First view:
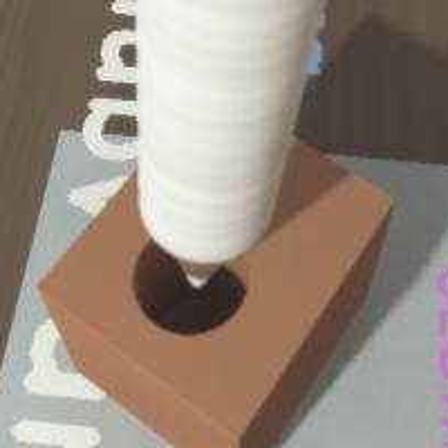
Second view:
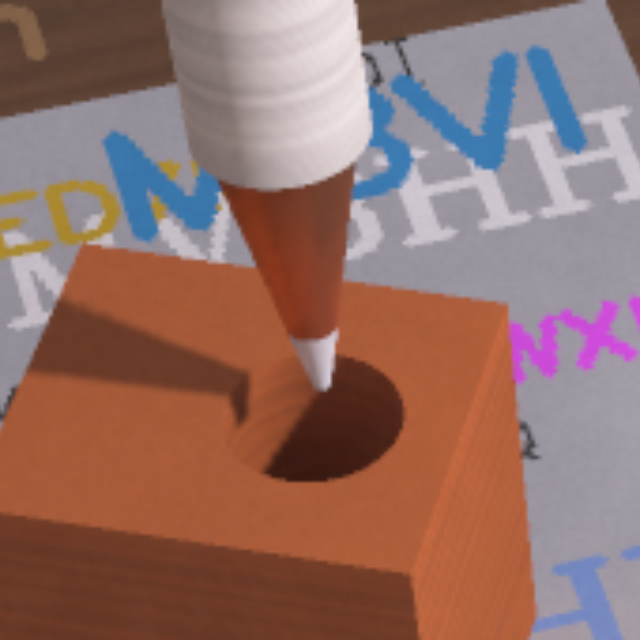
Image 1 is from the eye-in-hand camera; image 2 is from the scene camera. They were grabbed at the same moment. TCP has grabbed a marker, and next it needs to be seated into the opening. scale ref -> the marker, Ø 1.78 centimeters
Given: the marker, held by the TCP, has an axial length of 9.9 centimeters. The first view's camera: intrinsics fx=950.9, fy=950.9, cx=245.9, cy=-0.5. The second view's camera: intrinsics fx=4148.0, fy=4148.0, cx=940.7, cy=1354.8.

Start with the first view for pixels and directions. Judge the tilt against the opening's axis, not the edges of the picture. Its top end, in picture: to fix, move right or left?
left
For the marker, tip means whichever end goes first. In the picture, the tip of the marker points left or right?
left
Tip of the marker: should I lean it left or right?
Right.
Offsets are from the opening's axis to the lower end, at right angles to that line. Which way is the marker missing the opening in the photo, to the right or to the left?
It's missing it to the right.
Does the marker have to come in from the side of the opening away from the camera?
No
